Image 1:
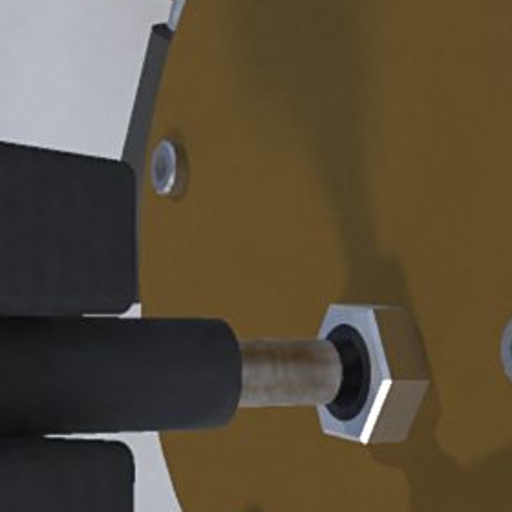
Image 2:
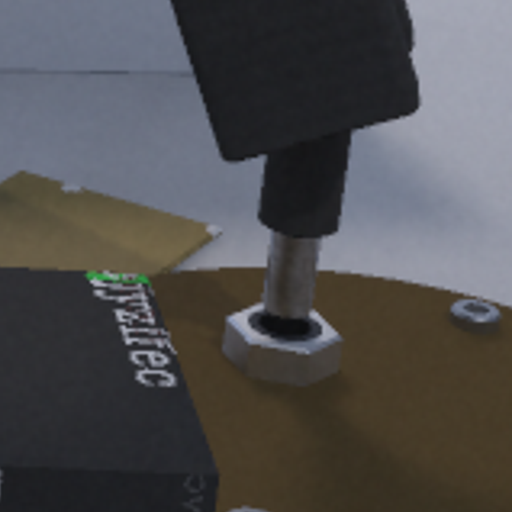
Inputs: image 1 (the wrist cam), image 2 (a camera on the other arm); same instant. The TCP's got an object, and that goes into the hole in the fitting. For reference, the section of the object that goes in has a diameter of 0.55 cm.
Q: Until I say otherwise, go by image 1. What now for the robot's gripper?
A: It's lined up and straight, so slide it straight in.
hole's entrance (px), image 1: (344, 372)
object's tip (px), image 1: (331, 371)
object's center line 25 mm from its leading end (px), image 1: (48, 375)
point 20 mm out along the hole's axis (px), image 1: (126, 374)
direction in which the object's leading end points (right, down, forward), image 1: [0.82, 0.01, 0.58]
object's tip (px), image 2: (285, 314)
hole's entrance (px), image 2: (285, 325)
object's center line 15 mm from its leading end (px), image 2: (302, 187)
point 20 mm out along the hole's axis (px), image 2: (308, 156)
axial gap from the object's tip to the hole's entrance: 1.3 mm
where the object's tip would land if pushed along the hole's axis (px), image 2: (284, 325)
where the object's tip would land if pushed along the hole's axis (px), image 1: (344, 371)
